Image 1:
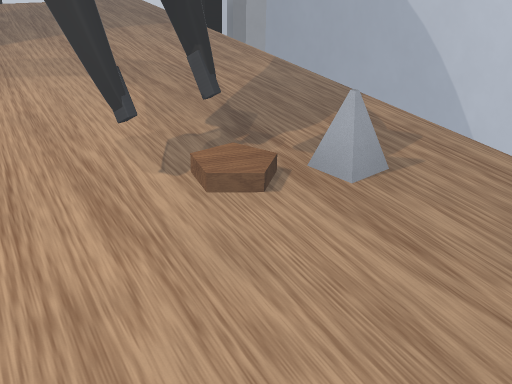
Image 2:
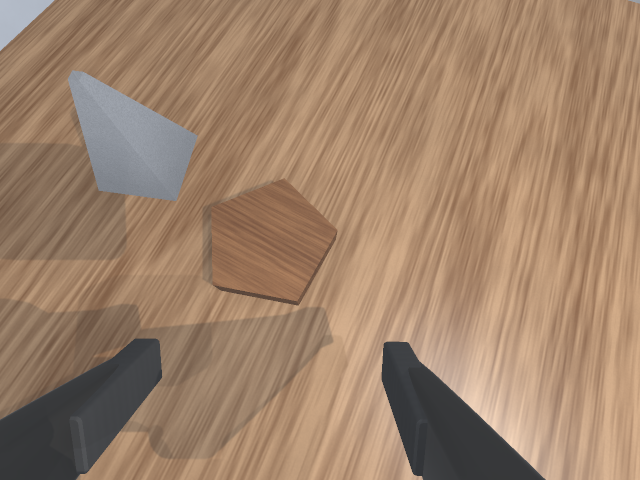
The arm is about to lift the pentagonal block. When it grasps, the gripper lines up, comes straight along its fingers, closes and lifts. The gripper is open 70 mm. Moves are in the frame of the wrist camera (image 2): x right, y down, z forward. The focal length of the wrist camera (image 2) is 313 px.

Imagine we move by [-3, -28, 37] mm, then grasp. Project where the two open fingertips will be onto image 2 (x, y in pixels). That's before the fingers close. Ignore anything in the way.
[198, 261] and [358, 264]

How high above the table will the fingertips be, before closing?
15 mm

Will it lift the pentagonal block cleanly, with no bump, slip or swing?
No.
